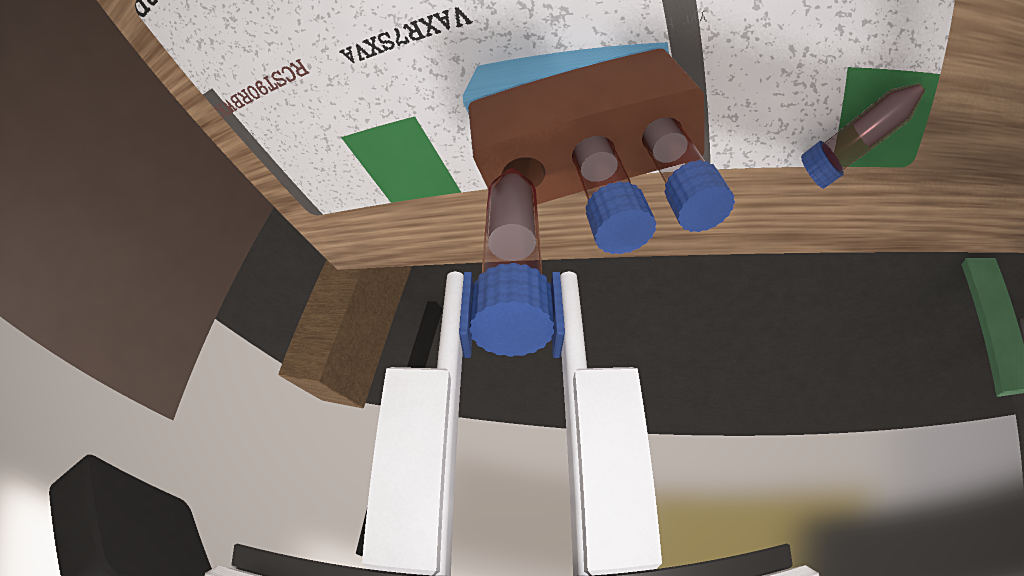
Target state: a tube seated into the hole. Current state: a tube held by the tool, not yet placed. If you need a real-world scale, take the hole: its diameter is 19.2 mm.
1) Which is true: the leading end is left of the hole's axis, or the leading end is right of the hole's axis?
Left
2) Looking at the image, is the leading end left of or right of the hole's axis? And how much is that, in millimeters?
Left, 4.5 mm
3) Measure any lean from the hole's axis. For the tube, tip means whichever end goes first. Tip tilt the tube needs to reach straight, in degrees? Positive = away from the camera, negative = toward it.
-10°
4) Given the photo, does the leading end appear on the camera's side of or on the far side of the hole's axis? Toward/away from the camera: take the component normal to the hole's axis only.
Camera's side
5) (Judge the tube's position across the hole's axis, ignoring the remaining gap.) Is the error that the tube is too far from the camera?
No
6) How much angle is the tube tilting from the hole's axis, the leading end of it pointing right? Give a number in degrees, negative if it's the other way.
5
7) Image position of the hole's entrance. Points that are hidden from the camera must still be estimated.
[523, 174]
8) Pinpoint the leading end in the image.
[512, 172]
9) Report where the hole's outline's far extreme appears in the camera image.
[526, 190]
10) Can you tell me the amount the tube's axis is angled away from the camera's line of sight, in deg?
30°
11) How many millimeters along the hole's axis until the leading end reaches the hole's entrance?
4.2 mm
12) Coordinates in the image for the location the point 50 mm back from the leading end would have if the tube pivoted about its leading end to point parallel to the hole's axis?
[530, 264]
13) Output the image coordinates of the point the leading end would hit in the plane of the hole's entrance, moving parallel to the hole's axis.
[510, 166]
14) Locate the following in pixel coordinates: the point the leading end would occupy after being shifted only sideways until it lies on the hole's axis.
[524, 181]
